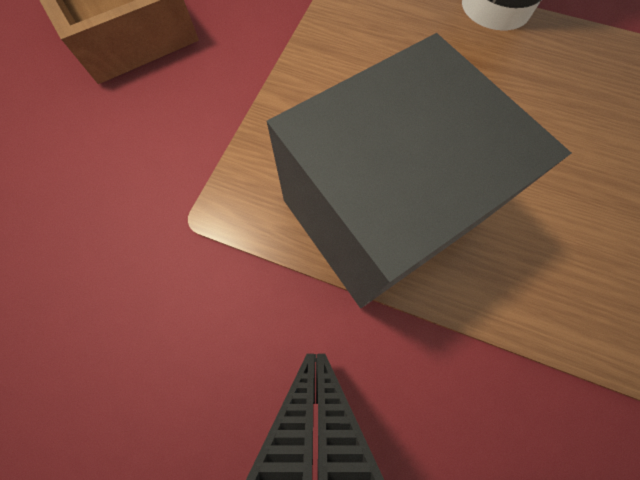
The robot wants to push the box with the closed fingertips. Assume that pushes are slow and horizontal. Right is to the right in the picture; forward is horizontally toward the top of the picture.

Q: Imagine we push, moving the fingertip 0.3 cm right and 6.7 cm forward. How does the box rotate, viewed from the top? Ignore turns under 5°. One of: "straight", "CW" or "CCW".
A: CW

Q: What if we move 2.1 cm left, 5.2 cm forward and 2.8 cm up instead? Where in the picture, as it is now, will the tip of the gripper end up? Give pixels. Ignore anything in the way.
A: (262, 220)
